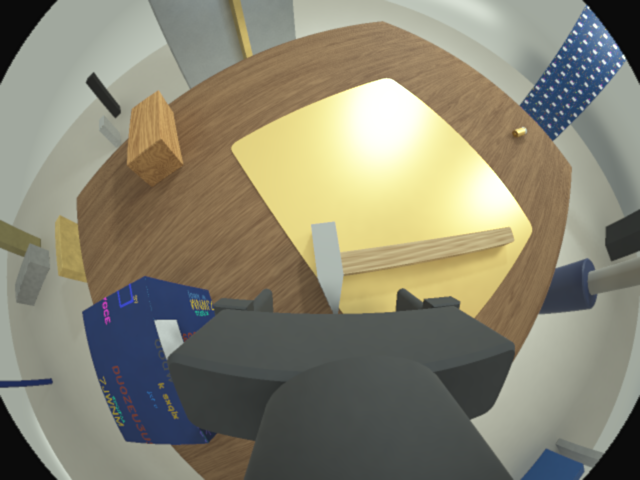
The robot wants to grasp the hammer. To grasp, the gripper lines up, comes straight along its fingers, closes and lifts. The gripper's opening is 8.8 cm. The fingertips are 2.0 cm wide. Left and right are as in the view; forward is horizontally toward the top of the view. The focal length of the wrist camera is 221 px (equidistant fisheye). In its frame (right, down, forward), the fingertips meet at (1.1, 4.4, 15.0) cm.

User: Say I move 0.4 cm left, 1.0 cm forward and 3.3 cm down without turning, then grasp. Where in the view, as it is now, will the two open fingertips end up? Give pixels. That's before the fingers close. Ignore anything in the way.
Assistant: (277, 290) and (378, 290)

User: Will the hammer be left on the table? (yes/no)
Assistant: no

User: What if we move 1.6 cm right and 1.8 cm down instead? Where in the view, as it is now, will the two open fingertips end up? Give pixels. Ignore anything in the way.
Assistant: (297, 302) and (406, 300)

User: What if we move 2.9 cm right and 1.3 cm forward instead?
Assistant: (314, 285) and (429, 282)

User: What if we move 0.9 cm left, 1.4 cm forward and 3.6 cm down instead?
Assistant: (272, 286) and (372, 286)
